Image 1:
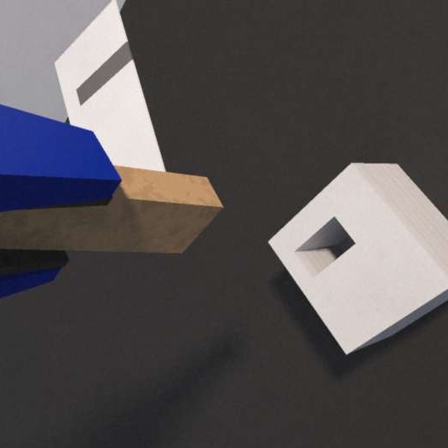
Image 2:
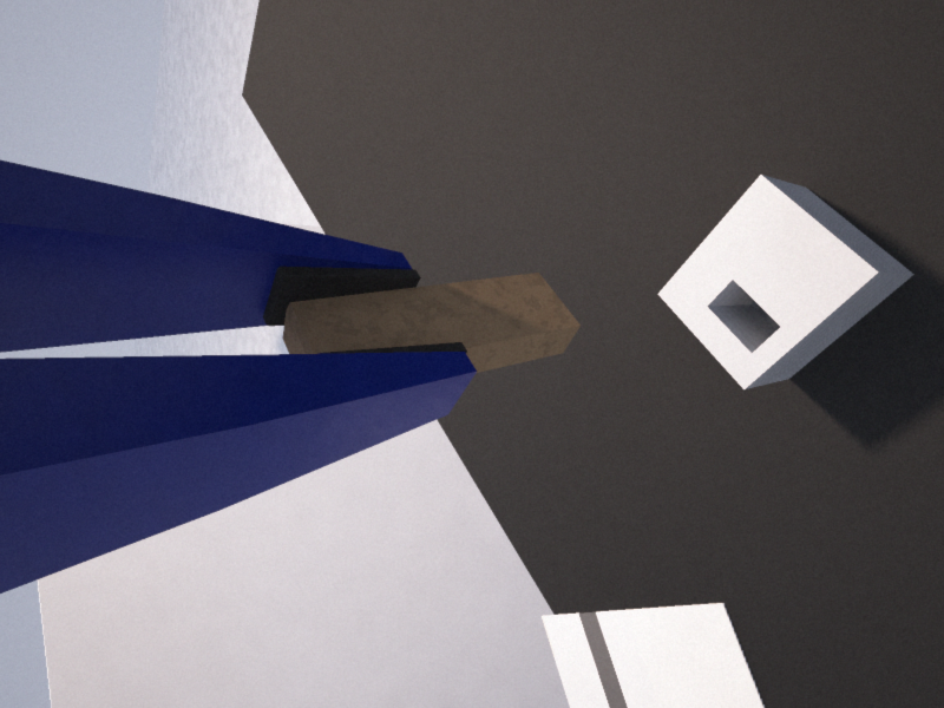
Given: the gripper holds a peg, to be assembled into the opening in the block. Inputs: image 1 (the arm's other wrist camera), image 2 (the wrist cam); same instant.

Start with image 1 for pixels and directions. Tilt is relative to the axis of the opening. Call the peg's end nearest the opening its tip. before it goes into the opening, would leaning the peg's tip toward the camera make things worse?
yes
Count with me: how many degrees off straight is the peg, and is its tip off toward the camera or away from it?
5 degrees, toward the camera.
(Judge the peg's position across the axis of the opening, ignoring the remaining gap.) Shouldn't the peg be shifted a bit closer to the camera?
No
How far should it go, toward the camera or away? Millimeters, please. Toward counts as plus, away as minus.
-5.1 mm
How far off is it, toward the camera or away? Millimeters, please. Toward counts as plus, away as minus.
+5.1 mm
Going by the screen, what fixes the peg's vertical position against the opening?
Bring it lower
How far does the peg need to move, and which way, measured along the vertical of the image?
11.0 mm toward the bottom
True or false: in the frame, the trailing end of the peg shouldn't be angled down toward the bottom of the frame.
False
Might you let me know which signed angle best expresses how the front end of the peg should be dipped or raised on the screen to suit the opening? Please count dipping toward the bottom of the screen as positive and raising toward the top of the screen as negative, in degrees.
-7°
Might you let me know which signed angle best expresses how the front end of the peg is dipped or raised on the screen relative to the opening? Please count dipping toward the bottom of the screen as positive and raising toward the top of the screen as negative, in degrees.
+7°
